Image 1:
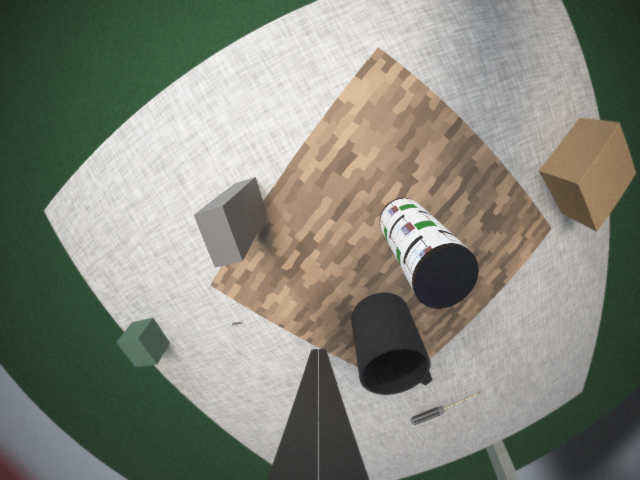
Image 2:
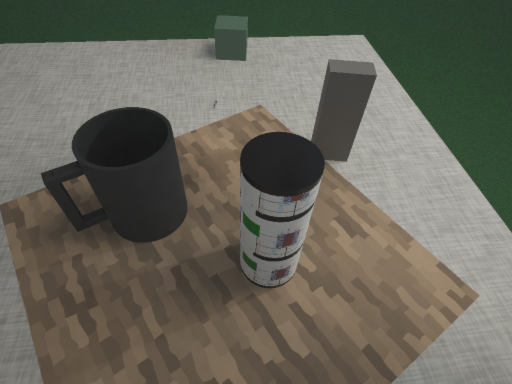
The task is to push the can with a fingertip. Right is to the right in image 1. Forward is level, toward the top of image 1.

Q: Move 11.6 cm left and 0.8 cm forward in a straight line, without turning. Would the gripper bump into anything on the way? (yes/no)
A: no
